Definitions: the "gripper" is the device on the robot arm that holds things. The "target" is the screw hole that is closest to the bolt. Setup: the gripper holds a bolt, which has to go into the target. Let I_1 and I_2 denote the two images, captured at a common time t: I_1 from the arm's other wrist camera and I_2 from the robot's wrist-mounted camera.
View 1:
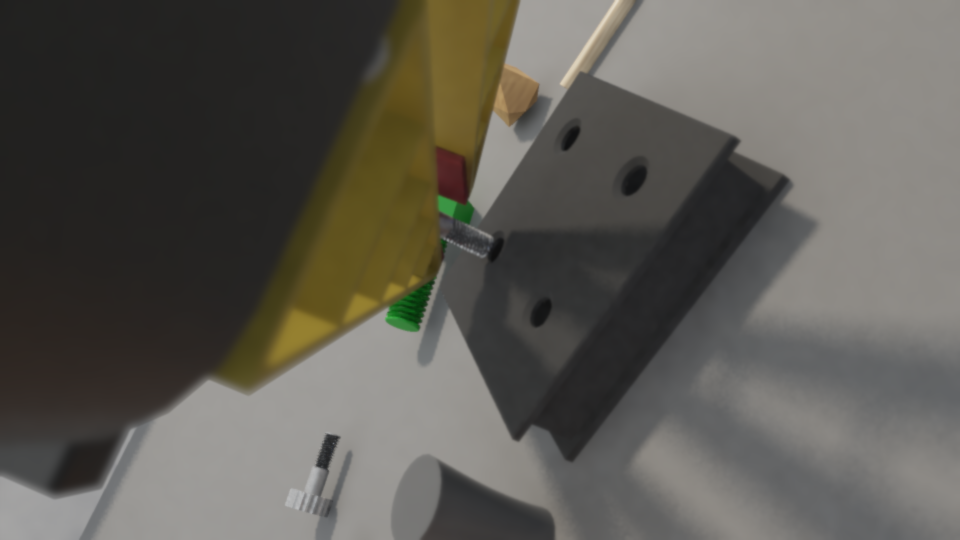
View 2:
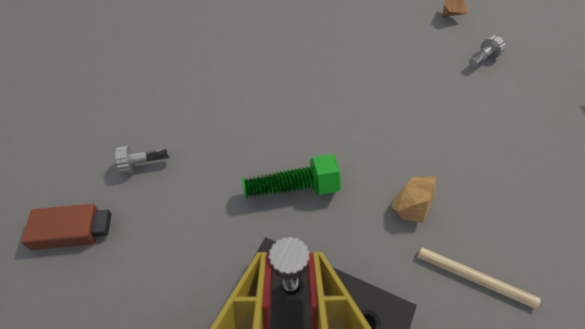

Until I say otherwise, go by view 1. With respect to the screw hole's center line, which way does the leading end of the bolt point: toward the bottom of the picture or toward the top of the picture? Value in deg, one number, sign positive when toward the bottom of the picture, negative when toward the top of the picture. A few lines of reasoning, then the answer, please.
Leading end at (487, 247)
10 mm back along its center line: (452, 230)
If it were straight, that would be at (454, 229)
The difference has a component of 1.3 px toward the bottom of the picture
At about 4.12 px/mm, that's 1.3 / 4.12 = 0.3 mm
Its back end leans asin(0.3 / 10) = 2° that way, so its leading end points toward the top of the picture
Final answer: -2
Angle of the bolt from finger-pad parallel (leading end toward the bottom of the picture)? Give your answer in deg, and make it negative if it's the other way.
-1
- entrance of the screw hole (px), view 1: (492, 248)
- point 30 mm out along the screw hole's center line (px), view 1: (389, 193)
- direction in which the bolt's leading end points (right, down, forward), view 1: [0.83, 0.39, 0.38]
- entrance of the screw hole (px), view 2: (291, 285)
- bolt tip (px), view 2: (290, 284)
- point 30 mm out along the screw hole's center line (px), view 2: (291, 255)
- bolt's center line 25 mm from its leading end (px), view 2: (289, 255)
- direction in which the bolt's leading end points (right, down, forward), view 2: [0.01, 0.64, 0.77]
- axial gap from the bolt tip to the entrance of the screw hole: 1.5 mm
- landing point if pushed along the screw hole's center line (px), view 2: (290, 285)
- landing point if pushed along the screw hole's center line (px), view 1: (491, 249)
